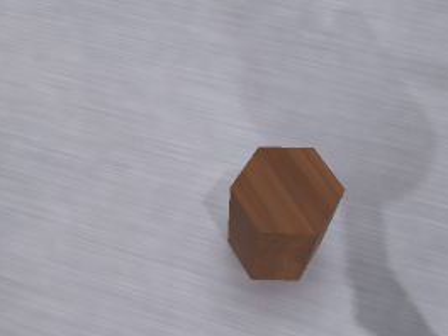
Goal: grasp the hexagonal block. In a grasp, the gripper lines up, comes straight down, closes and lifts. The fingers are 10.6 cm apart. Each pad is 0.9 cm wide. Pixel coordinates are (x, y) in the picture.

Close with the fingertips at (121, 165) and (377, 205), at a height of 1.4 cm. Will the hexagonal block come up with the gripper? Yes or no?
No
